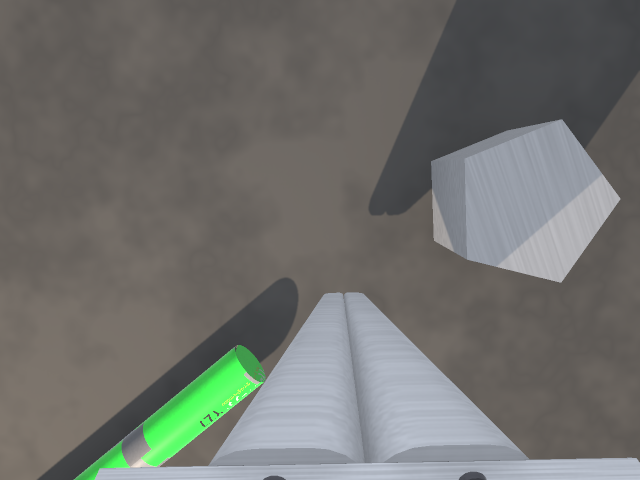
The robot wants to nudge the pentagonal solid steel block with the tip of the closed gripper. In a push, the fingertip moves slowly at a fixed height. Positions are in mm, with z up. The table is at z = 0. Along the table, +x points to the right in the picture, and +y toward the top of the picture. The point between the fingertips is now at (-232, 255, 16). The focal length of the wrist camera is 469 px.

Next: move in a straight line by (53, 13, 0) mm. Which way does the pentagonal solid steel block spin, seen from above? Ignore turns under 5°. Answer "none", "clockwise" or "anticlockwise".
anticlockwise

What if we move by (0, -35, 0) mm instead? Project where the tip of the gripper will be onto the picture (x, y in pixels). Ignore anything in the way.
(343, 396)

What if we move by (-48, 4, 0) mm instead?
(197, 285)

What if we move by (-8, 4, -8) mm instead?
(319, 278)

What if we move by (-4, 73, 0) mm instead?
(333, 65)
